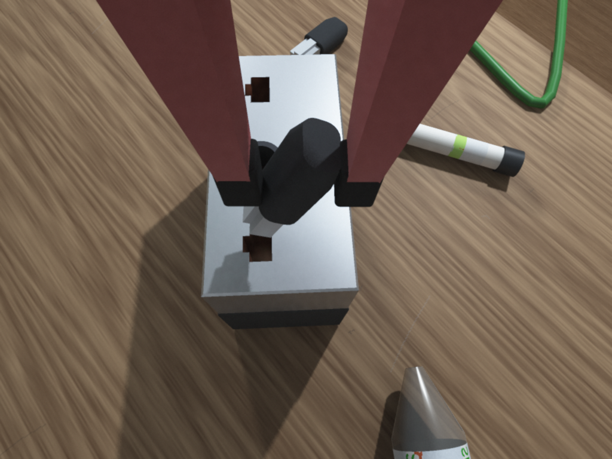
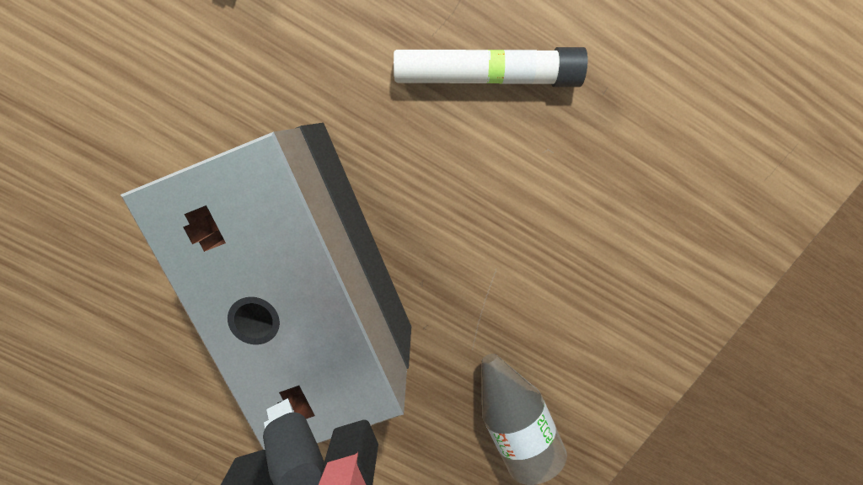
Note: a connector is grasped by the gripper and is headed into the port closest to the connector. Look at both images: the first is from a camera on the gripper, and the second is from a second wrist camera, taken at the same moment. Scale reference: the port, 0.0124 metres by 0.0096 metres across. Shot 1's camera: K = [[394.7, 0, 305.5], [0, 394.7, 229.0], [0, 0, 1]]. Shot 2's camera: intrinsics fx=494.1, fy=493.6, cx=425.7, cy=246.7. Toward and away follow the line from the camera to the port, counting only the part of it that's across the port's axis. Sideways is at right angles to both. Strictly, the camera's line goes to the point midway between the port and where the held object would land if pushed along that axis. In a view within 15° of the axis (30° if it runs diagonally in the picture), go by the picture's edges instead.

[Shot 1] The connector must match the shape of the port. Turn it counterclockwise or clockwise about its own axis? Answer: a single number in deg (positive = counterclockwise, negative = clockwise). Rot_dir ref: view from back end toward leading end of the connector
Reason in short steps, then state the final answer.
Across its leading end, its midline runs from (246, 215) to (274, 220)
Matched to the port, that would run from (246, 216) to (274, 220)
So it's rolled about 2° clockwise
Answer: 2
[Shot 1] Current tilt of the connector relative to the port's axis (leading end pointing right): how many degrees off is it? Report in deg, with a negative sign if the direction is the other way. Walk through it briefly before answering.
Leading end at (260, 218)
30 mm back along its center line: (302, 168)
If it were straight, that would be at (249, 166)
The difference has a component of 52.4 px right
At about 4.28 px/mm, that's 52.4 / 4.28 = 12.2 mm
Its back end leans asin(12.2 / 30) = 24° that way, so its leading end points left
Answer: -24
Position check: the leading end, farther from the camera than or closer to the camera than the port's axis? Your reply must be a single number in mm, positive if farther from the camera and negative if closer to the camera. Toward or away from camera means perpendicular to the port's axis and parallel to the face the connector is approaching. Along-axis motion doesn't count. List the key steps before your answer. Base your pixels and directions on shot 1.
Shot 1: leading end at (260, 218), port at (260, 243)
Shot 2: leading end at (284, 419), port at (297, 404)
Let g be the gap along the axis, d the offset away from shot 1's camera, and s the offset to the right in shot 1
s ≈ 1.8 mm
In shot 1 it looks 7.3 mm out along the axis: 0.35 g + 0.94 d - 0.02 s = 7.3
In shot 2 it looks 5.3 mm out along the axis: 0.59 g - 0.43 d - 0.68 s = 5.3
Solving: g = 13.2 mm, d = 2.9 mm
Answer: 2.9
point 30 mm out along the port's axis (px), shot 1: (250, 203)
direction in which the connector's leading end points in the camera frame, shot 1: [-0.43, 0.37, 0.82]
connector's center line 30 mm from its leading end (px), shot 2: (298, 469)
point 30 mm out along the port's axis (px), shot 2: (269, 468)
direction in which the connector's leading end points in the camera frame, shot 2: [-0.38, -0.08, 0.92]
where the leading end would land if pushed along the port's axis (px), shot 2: (296, 395)
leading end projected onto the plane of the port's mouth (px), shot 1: (264, 234)
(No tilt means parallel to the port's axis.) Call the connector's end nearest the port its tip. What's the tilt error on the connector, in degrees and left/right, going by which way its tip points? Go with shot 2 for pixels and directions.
16° left
